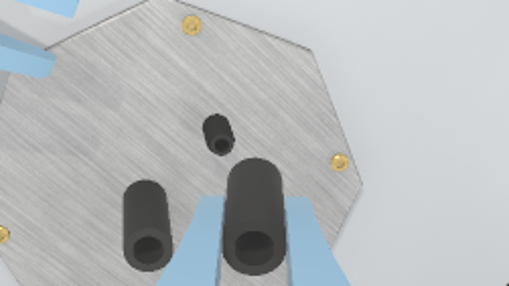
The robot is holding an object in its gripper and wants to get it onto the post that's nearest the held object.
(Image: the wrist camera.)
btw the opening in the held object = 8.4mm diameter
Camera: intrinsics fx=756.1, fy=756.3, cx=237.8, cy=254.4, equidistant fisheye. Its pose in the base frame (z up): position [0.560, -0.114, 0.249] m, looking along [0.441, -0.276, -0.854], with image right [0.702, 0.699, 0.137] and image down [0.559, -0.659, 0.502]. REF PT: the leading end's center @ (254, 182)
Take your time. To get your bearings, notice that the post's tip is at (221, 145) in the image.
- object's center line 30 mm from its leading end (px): (254, 247)
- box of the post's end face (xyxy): [210, 134, 233, 155]
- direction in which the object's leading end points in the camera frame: [0.02, -0.53, 0.85]
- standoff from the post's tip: 26.9 mm
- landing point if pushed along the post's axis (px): (239, 140)
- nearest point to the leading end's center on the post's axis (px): (235, 187)
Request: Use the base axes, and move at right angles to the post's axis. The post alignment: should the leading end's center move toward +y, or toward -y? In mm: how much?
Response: -y, 4.1 mm
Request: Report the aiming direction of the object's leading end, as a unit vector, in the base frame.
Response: [0.10, 0.13, -0.99]
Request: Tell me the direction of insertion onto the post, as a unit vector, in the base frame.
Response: [0.00, 0.00, -1.00]
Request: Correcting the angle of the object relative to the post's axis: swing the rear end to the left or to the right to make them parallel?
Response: right
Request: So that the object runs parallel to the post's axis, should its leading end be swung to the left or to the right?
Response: left
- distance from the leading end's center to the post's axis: 4.9 mm
